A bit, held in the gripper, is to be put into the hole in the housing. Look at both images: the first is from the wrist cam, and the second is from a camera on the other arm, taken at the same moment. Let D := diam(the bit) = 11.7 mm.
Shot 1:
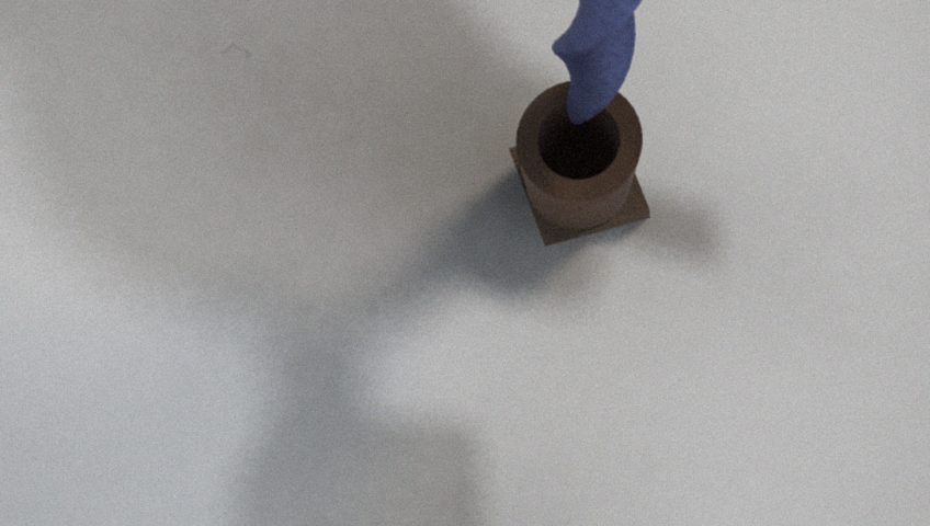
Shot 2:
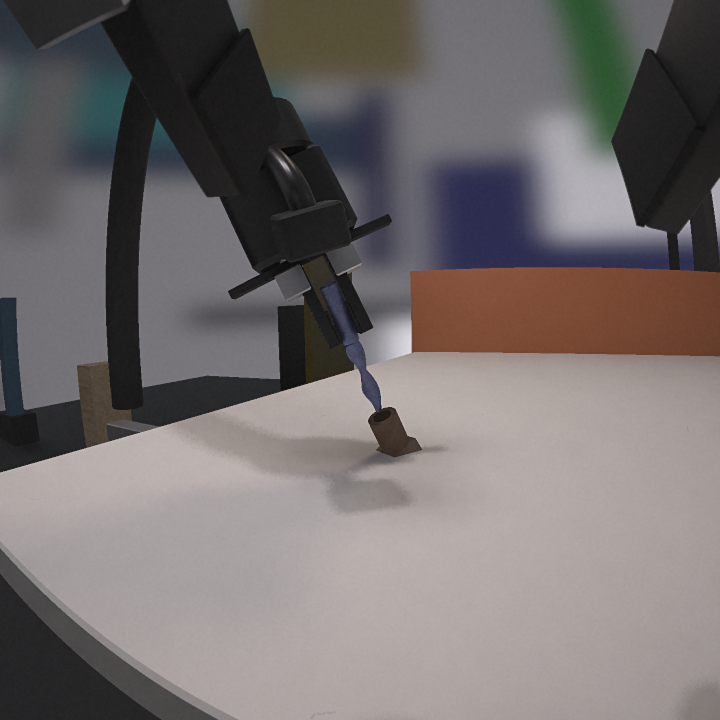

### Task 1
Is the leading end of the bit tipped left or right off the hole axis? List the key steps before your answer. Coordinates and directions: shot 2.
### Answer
Leading end at (378, 407)
50 mm back along its center line: (352, 344)
If it were straight, that would be at (349, 346)
The difference has a component of 3.5 px right
At about 1.52 px/mm, that's 3.5 / 1.52 = 2.3 mm
Its rear end leans asin(2.3 / 50) = 3° that way, so its leading end points left
So: Left

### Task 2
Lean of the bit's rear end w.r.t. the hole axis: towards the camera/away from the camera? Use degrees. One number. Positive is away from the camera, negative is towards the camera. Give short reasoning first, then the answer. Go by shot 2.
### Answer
Leading end at (378, 407)
50 mm back along its center line: (352, 344)
If it were straight, that would be at (349, 346)
The difference has a component of 0.1 px away from the camera
At about 0.46 px/mm, that's 0.1 / 0.46 = 0.2 mm
Its rear end leans asin(0.2 / 50) = 0° that way
So: 0

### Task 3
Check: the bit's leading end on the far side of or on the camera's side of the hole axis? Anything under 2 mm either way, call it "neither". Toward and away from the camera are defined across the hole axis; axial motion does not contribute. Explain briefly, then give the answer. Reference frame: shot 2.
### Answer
Shot 2: leading end at (378, 407), hole at (382, 416)
Shot 1: leading end at (585, 91), hole at (578, 139)
Let g be the gap along the axis, d the offset away from shot 2's camera, and s the offset to the right in shot 2
s ≈ 0.0 mm
In shot 2 it looks 6.3 mm out along the axis: 0.88 g + 0.47 d = 6.3
In shot 1 it looks 7.9 mm out along the axis: 0.3 g + 0.95 d - 0.11 s = 7.9
Solving: g = 3.3 mm, d = 7.3 mm
So: Far side
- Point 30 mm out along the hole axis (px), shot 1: (580, 68)
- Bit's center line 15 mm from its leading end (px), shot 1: (591, 53)
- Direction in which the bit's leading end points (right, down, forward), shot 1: [0.10, 0.13, 0.99]
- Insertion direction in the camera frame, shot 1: [0.15, 0.13, 0.98]
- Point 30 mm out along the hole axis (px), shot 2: (364, 379)
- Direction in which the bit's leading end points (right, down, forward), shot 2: [0.36, 0.87, 0.33]
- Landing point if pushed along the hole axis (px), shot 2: (380, 411)
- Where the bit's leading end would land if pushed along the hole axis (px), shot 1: (584, 98)
